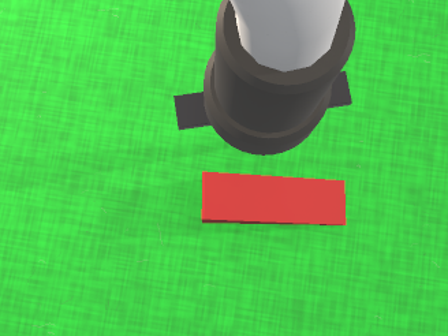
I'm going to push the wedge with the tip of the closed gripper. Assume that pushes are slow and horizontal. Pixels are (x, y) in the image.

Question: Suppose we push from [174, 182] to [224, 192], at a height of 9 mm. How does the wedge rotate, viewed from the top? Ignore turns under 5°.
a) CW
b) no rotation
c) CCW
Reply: b
